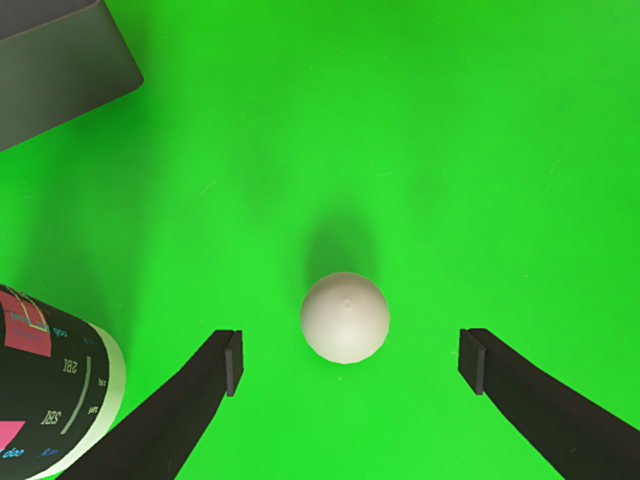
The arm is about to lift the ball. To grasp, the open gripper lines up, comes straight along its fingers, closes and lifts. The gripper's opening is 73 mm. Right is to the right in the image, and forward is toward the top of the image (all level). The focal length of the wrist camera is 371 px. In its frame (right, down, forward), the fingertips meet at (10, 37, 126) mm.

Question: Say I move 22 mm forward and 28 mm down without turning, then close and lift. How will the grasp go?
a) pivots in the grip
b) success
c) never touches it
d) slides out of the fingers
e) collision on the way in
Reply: b
